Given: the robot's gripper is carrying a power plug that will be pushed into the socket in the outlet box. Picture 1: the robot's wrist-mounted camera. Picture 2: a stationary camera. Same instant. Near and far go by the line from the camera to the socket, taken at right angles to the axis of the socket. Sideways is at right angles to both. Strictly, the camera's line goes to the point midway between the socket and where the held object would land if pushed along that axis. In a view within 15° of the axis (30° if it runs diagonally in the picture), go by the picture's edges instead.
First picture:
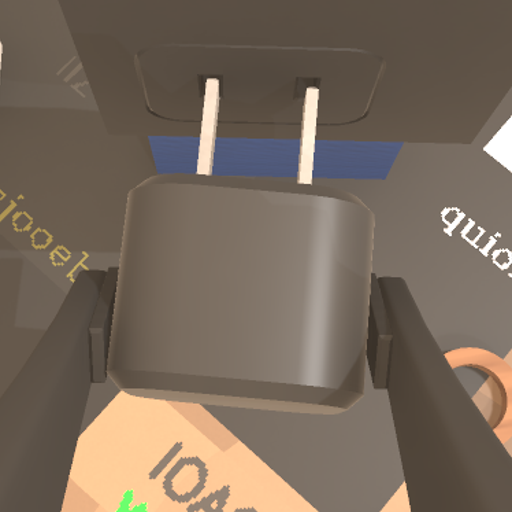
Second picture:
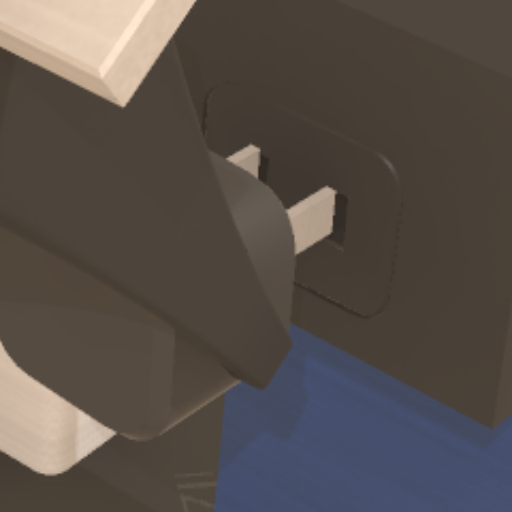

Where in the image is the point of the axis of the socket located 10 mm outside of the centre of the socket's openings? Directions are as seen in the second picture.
(247, 231)
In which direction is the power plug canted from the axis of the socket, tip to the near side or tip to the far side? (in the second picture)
near side
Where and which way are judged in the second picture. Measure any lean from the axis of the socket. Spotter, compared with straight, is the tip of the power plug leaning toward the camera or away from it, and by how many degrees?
Toward the camera, 4°
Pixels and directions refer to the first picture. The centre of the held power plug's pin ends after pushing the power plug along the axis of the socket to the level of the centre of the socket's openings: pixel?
(262, 80)
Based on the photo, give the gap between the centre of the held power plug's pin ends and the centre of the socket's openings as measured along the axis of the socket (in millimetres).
1.5 mm
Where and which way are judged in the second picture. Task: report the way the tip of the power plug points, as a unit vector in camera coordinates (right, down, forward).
[0.66, -0.30, 0.69]
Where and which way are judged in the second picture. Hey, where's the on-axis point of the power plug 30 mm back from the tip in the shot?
(128, 285)
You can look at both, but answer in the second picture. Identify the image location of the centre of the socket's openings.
(295, 199)
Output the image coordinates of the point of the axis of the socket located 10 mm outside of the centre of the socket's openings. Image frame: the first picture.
(257, 160)
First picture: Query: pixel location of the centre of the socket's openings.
(258, 88)
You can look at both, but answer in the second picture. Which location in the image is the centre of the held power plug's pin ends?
(293, 187)
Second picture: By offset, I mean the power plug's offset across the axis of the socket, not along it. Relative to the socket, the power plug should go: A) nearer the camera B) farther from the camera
B
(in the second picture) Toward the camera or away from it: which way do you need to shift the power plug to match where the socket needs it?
Away
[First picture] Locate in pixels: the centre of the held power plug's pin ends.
(262, 91)
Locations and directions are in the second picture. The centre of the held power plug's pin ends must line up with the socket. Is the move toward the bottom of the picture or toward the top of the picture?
down
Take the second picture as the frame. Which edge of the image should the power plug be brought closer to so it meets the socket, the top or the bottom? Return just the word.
bottom
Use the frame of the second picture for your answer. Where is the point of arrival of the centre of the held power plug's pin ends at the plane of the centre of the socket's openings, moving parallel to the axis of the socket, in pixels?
(300, 182)
